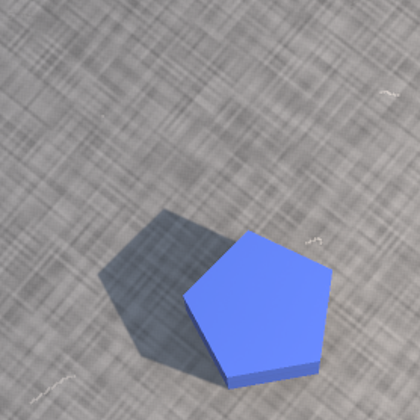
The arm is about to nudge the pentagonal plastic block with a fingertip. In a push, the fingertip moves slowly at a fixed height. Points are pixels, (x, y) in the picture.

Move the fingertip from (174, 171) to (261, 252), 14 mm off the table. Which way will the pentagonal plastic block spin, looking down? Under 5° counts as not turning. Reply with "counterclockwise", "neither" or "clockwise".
clockwise
